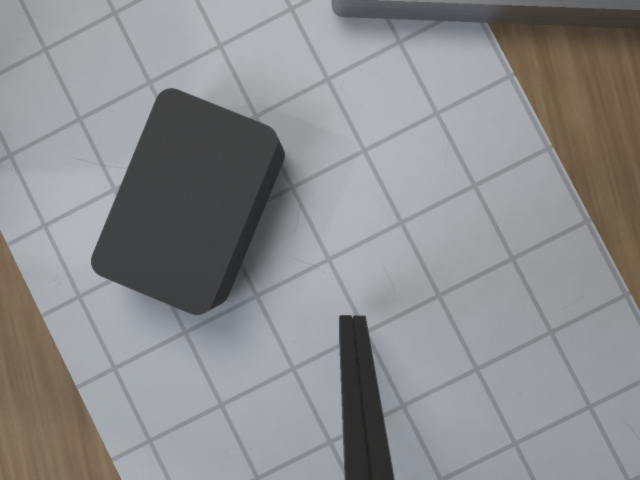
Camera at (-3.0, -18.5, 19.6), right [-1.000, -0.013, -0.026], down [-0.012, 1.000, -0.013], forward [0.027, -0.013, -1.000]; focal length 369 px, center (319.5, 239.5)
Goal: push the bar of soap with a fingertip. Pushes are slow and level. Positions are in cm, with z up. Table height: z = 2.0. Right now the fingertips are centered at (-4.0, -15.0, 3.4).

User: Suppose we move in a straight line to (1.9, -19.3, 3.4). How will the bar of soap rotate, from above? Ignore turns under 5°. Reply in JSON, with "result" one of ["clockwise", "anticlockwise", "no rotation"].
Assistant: {"result": "no rotation"}
